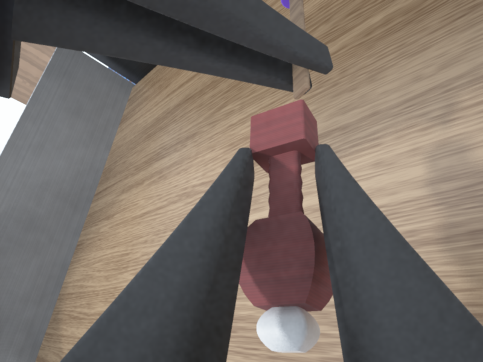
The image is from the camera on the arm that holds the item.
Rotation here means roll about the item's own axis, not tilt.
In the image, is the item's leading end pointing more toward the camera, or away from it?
away
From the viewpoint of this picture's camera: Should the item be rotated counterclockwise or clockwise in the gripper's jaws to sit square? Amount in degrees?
clockwise, 23°
